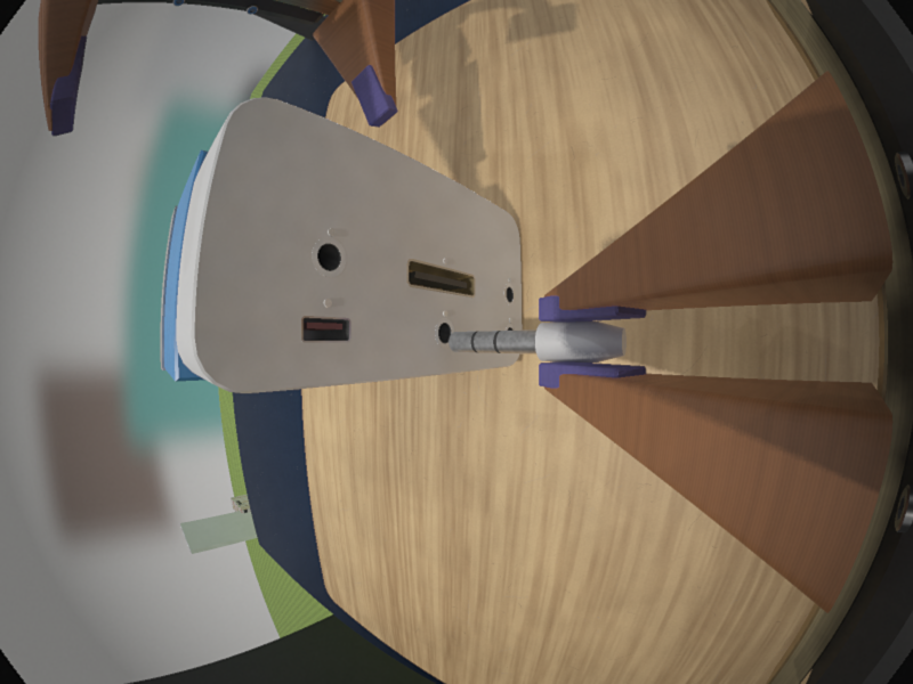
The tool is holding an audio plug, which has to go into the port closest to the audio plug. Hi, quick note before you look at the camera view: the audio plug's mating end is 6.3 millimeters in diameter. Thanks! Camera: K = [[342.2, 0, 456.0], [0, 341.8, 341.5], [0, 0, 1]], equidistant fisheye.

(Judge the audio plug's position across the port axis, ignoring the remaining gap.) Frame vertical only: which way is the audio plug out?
Toward the bottom
